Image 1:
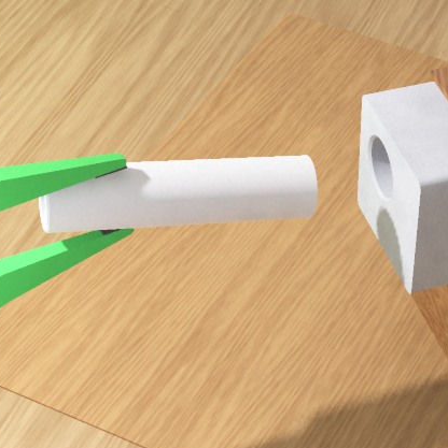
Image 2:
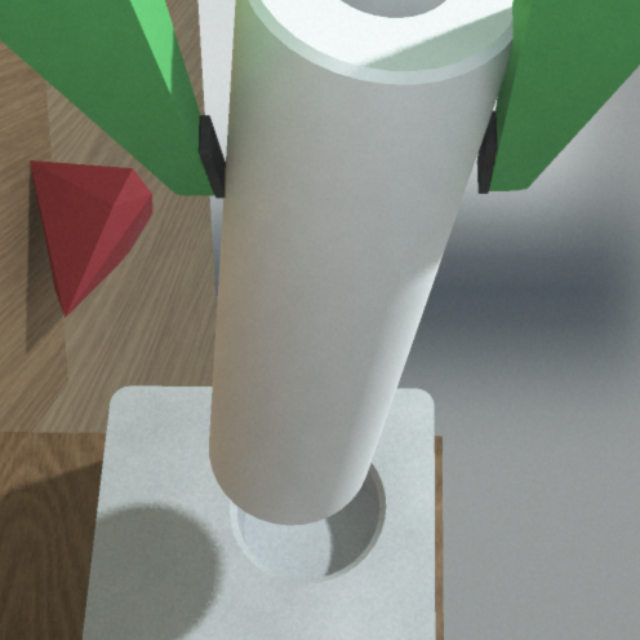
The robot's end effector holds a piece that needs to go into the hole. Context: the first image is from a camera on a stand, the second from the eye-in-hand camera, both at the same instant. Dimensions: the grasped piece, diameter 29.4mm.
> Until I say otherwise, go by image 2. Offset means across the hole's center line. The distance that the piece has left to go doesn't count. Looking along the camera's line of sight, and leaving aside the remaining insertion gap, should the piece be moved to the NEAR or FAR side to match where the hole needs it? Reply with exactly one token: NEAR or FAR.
FAR

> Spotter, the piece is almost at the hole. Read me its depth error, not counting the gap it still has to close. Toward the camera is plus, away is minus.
+1 mm

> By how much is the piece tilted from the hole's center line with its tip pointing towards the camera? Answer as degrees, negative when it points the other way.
1
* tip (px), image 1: [307, 186]
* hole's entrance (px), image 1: [380, 168]
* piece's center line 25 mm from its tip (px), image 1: [256, 189]
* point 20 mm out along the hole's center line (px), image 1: [341, 176]
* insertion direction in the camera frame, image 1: [0.93, -0.23, 0.29]
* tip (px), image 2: [290, 448]
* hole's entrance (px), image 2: [307, 505]
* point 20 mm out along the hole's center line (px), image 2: [301, 474]
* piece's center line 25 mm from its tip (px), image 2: [302, 388]
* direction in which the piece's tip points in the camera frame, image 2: [-0.13, 0.49, 0.86]
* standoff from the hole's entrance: 37 mm
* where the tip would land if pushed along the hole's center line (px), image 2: [304, 510]
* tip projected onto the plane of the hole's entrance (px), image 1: [380, 170]

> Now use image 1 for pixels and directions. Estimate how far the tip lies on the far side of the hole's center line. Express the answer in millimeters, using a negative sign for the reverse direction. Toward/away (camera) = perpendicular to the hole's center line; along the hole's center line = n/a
0

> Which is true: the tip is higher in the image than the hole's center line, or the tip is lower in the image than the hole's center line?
lower
